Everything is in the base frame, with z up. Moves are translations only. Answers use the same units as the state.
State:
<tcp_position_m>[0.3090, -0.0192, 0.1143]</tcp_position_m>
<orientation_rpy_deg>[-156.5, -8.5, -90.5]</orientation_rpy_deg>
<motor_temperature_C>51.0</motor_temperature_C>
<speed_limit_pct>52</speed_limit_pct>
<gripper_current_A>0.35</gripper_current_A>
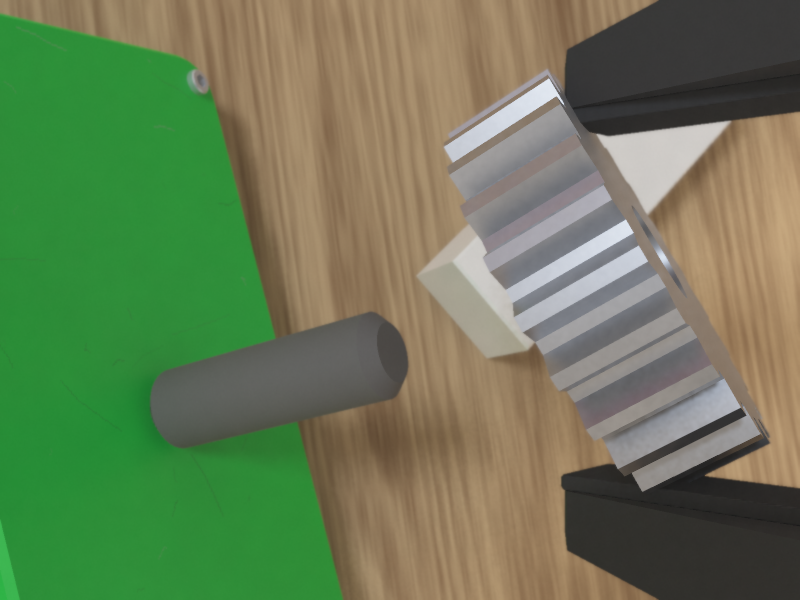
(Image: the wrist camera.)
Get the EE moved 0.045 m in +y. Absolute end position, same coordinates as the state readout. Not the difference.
[0.3090, 0.0258, 0.1143]
